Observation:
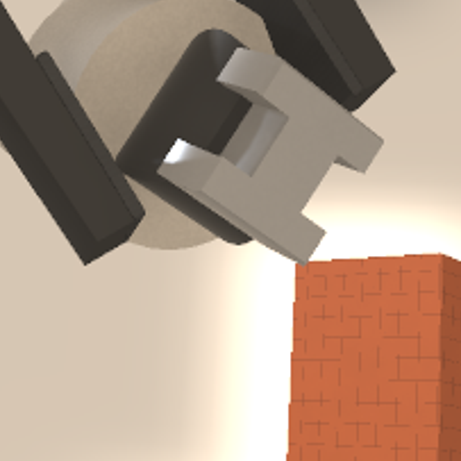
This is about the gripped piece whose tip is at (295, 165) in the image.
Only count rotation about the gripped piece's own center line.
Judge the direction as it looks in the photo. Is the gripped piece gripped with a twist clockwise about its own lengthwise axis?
No
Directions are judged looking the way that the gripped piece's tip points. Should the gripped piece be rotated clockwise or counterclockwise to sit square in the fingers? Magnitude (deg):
Counterclockwise, 30°
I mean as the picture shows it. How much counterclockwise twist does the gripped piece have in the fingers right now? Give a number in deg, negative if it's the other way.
30
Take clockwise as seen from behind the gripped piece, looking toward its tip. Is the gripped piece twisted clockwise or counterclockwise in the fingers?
Clockwise
